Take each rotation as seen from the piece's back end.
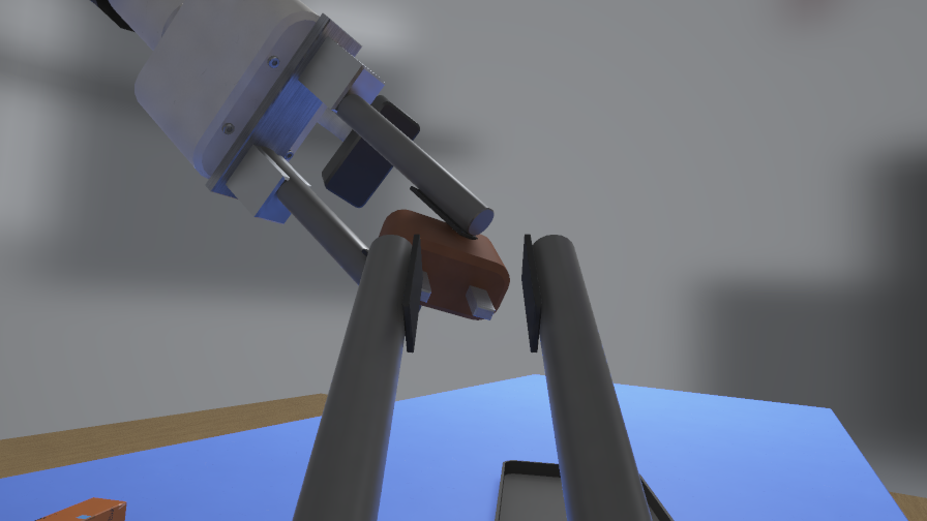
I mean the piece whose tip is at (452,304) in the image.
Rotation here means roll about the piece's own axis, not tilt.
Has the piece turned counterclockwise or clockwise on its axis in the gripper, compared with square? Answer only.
clockwise
